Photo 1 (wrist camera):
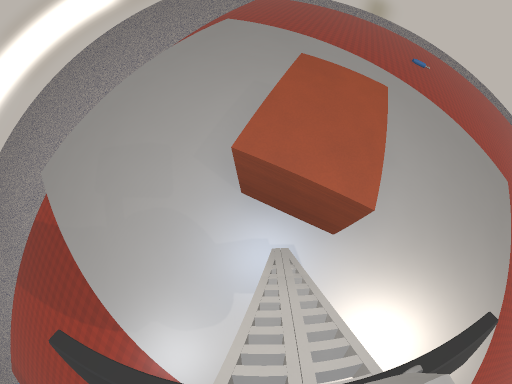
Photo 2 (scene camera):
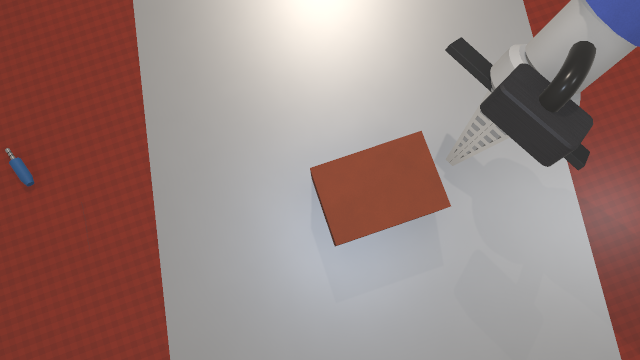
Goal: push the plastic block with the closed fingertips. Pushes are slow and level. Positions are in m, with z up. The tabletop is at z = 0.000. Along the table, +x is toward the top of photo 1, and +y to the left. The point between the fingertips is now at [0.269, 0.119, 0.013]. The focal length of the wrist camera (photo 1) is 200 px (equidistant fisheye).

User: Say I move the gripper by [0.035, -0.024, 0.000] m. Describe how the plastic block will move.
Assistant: It slides, and turns counterclockwise by about 10° (seen from above).
